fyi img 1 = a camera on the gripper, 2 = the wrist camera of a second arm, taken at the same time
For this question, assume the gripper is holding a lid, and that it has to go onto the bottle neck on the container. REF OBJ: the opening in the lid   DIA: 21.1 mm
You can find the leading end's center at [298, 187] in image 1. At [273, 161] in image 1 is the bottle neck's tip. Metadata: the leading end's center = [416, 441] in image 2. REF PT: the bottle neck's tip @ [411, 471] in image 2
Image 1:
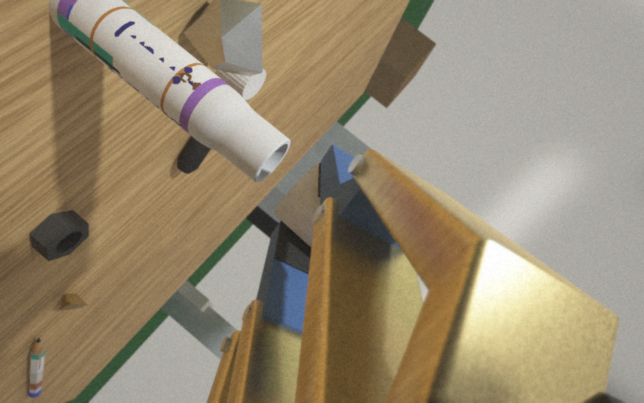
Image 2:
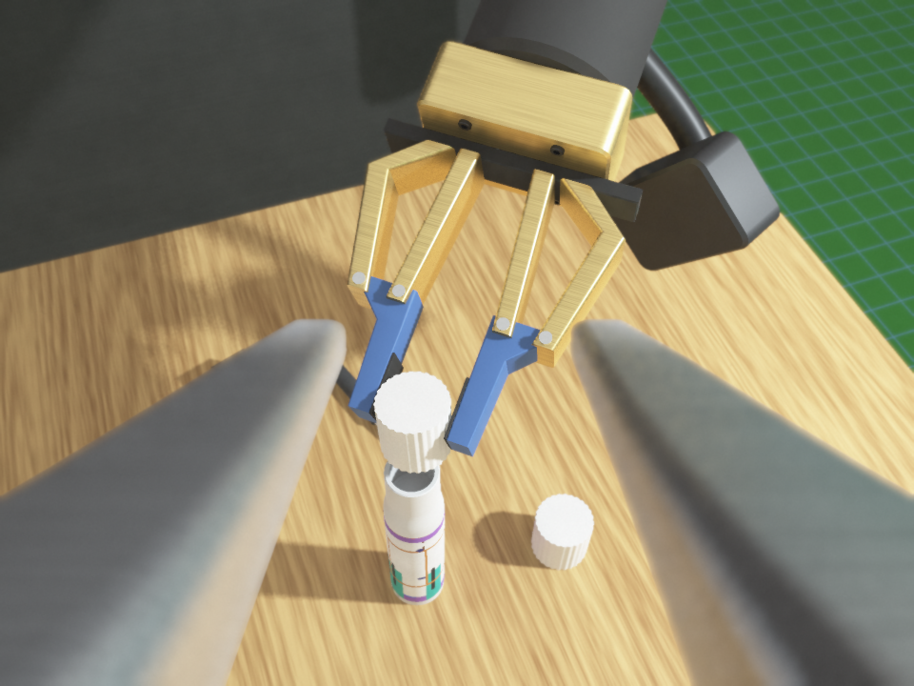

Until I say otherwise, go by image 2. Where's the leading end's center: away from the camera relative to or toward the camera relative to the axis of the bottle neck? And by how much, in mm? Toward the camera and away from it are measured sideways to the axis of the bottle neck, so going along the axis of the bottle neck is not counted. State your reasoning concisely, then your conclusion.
Image 2: leading end at [416, 441], bottle neck at [411, 471]
Image 1: leading end at [298, 187], bottle neck at [273, 161]
Let g be the gap along the axis, d the offset away from image 2's camera, and s the offset to the right in image 2
s ≈ 2.2 mm
In image 2 it looks 10.2 mm out along the axis: 0.49 g + 0.87 d - 0.01 s = 10.2
In image 1 it looks 12.6 mm out along the axis: 0.97 g - 0.15 d - 0.17 s = 12.6
Solving: g = 14.0 mm, d = 3.9 mm
So: Away, 3.9 mm
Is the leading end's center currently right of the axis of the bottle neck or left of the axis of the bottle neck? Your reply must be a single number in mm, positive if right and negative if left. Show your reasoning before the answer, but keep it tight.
Leading end at [416, 441], bottle neck at [411, 471]
Gap along the axis ≈ 13.9 mm
Pushed straight on, it lands at [417, 461]
Its miss has a component of 6.0 px right
Scale that way ≈ 2.76 px/mm
Offset = 6.0 / 2.76 = 2.2 mm
So: +2.2
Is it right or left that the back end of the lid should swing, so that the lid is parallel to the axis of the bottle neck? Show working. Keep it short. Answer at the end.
Leading end at [416, 441]
20 mm back along its center line: [413, 409]
If it were straight, that would be at [415, 410]
The difference has a component of 2.1 px left
At about 2.99 px/mm, that's 2.1 / 2.99 = 0.7 mm
Its back end leans asin(0.7 / 20) = 2° that way, so its leading end points right
So: Right
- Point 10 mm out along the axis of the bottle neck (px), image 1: [294, 178]
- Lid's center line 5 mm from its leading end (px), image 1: [308, 197]
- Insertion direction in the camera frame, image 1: [-0.78, -0.63, 0.06]
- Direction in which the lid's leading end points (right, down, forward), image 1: [-0.75, -0.66, 0.06]
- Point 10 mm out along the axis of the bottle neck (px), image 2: [411, 457]
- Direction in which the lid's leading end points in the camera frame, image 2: [0.02, 0.63, 0.78]
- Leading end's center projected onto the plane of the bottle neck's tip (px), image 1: [268, 163]
